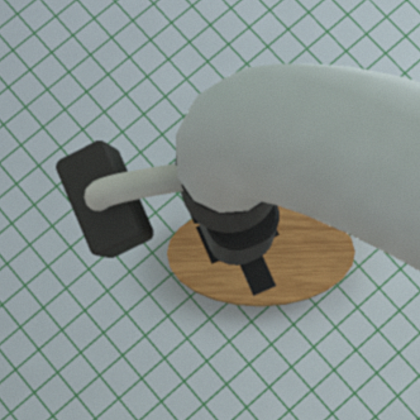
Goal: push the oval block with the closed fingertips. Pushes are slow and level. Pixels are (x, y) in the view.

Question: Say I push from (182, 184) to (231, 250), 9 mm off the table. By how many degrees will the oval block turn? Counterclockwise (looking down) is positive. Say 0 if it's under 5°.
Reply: 10
